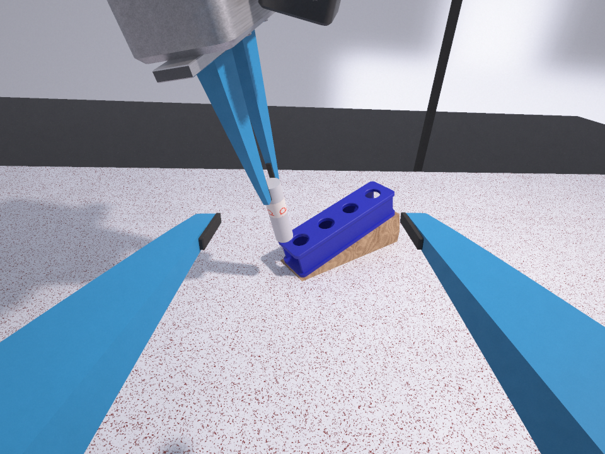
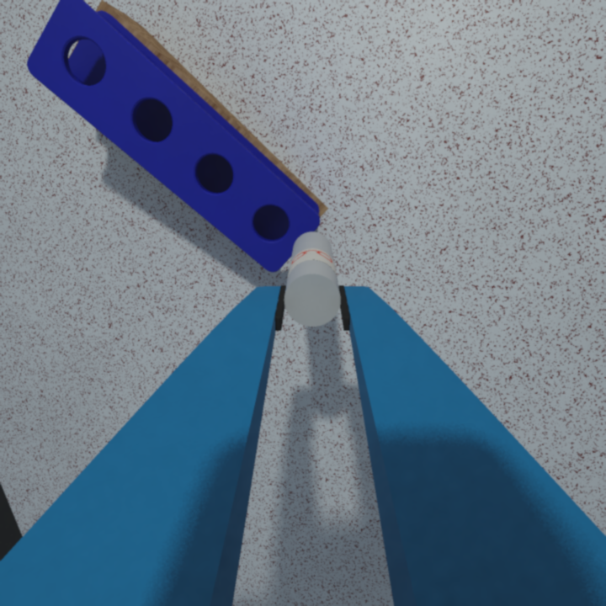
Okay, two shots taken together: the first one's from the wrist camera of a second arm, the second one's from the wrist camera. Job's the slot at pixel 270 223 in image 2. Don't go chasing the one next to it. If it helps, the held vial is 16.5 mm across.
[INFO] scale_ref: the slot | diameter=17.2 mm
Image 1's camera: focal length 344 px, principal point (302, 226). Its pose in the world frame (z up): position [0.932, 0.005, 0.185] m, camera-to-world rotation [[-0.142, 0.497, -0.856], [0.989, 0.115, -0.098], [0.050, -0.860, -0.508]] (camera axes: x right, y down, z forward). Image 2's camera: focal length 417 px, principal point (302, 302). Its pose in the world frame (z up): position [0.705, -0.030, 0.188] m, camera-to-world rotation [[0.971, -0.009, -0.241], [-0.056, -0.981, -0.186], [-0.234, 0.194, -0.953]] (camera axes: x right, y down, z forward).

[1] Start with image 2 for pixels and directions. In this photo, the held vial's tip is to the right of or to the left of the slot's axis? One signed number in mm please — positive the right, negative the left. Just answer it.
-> 19.5
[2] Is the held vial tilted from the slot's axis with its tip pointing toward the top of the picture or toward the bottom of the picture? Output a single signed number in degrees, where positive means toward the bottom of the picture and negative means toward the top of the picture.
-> 1.6
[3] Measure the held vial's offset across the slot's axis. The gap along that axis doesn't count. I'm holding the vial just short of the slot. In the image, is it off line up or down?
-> down
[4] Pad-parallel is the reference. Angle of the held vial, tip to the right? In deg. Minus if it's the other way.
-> 0.0
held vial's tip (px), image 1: (284, 237)
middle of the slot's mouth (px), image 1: (300, 239)
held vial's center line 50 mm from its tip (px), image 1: (273, 193)
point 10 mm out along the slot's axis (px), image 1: (298, 231)
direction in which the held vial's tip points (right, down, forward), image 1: [0.16, 0.75, 0.64]
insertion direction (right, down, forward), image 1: [0.19, 0.75, 0.64]
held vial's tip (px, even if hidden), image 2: (312, 250)
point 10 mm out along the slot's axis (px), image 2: (268, 228)
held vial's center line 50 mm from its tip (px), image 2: (312, 289)
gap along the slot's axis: 21.1 mm
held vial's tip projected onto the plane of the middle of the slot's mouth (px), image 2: (312, 238)
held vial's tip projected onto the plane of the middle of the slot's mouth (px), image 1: (289, 253)
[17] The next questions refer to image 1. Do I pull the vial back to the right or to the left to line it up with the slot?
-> right
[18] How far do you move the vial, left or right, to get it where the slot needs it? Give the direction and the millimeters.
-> 14.1 mm right
